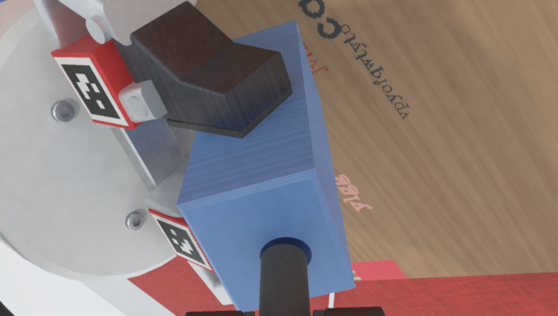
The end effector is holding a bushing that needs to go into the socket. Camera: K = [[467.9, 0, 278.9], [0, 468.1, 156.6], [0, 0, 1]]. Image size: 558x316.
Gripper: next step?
It's lined up and straight, so guide it straight in.
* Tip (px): (283, 260)
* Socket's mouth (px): (285, 256)
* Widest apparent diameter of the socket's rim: 52 px
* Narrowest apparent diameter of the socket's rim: 37 px
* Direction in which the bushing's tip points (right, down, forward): [0.00, -0.55, 0.83]
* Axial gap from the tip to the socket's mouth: 0.08 cm
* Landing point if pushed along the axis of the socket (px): (283, 256)
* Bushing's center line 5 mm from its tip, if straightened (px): (284, 286)
